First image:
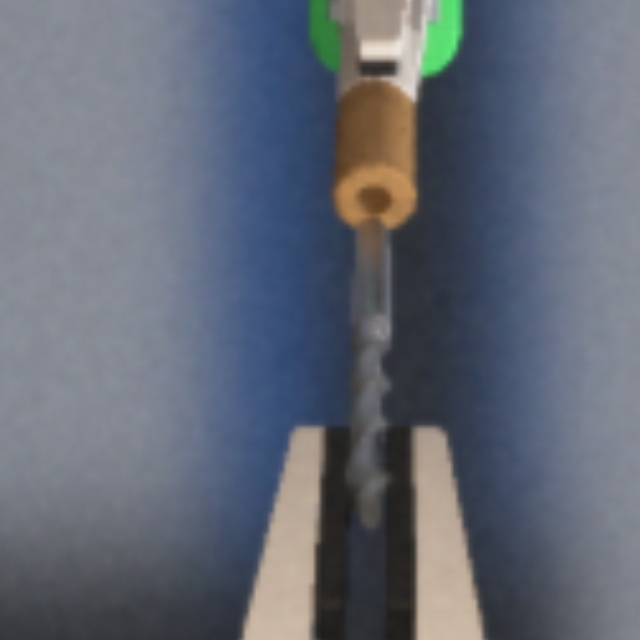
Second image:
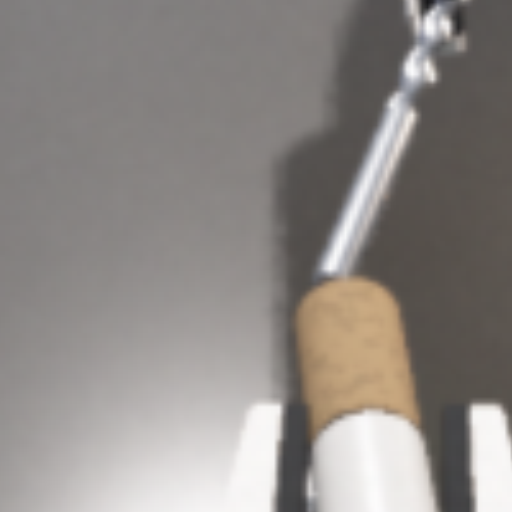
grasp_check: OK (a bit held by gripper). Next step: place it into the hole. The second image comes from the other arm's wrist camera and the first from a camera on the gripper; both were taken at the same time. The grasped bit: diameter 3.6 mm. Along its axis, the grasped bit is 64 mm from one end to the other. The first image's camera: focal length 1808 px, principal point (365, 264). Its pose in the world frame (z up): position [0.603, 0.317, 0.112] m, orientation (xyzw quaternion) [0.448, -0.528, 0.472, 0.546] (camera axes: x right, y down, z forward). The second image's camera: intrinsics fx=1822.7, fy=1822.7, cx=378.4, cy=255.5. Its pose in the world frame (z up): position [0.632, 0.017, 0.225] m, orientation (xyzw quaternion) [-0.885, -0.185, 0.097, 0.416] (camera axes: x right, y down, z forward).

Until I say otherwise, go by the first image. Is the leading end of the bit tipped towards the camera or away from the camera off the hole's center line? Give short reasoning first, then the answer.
If it were straight, the bit would be seen about 38° from end-on
It's seen about 19° from end-on
Its tail end leans 38 - 19 = 19° towards the camera, so its leading end points away from the camera
Answer: away

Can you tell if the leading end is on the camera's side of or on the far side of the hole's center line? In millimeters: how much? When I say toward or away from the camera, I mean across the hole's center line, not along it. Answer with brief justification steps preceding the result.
The first image: leading end at (372, 232), hole at (373, 200)
The second image: leading end at (329, 290), hole at (346, 317)
Let g be the gap along the axis, d the offset away from the first image's camera, and s the offset to the right in the first image
s ≈ 0.0 mm
In the first image it looks 3.4 mm out along the axis: 0.6 g + 0.8 d = 3.4
In the second image it looks -1.2 mm across the axis (right is positive): -1.0 d + 0.09 s = -1.2
Solving: g = 4.1 mm, d = 1.2 mm
Answer: far side, 1.2 mm
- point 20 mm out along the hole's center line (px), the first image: (370, 321)
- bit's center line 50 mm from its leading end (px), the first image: (370, 430)
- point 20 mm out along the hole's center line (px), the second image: (327, 188)
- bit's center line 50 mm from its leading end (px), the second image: (443, 16)
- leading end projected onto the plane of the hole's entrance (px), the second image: (333, 319)
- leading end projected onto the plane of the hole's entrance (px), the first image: (373, 209)
